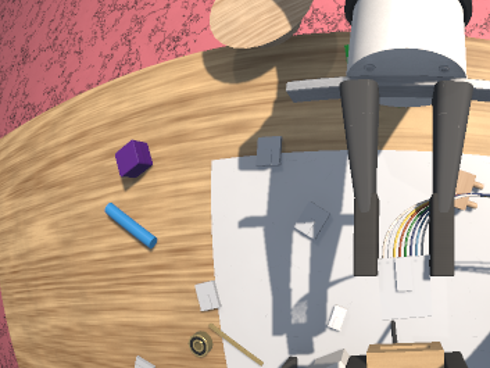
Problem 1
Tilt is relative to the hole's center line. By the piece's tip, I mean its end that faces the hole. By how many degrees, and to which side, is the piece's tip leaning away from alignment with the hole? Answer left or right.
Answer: 2.5 degrees, right
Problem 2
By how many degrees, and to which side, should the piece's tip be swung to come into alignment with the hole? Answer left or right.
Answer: 2.5 degrees, left
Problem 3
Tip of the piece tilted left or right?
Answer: Right
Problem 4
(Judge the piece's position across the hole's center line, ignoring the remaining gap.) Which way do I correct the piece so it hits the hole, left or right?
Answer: left
